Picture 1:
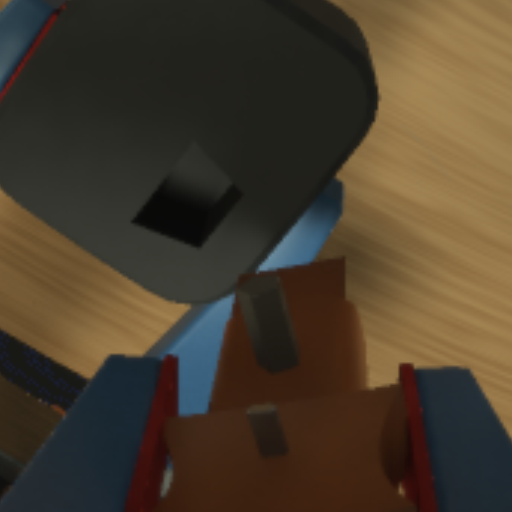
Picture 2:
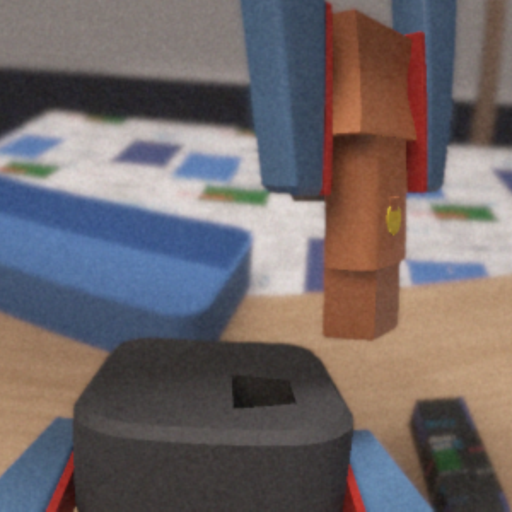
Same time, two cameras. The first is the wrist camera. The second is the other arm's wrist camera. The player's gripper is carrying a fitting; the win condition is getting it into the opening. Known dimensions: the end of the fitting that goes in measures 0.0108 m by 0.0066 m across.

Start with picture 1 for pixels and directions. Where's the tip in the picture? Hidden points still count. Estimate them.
[298, 291]
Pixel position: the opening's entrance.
[191, 202]
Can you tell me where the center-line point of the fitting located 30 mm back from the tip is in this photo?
[285, 475]
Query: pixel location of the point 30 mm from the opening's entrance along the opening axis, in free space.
[149, 353]
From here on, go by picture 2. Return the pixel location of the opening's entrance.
[262, 390]
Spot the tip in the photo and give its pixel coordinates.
[364, 331]
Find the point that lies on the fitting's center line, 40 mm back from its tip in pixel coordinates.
[362, 33]
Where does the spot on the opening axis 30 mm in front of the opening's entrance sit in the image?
[273, 162]
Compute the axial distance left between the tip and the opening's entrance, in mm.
8 mm
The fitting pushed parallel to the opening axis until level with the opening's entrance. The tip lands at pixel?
[359, 385]
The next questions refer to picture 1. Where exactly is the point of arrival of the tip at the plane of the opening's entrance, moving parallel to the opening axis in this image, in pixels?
[299, 256]
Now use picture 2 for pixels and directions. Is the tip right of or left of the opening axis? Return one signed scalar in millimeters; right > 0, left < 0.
+13
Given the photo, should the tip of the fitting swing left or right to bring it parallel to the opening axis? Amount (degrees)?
left, 2°
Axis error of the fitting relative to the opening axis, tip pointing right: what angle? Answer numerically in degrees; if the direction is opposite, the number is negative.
+2
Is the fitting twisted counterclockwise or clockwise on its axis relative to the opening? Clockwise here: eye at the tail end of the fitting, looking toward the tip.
clockwise
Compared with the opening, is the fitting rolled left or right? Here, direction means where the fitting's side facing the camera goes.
left
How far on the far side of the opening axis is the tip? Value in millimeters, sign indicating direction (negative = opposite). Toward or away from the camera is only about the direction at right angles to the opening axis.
+4
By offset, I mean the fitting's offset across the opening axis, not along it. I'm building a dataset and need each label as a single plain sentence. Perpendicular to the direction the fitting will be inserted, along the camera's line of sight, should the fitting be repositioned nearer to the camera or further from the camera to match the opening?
It should be repositioned nearer to the camera.
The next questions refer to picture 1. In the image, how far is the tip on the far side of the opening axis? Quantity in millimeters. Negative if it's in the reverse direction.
+5
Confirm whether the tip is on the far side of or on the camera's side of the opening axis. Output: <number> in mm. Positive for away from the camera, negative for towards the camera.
+5
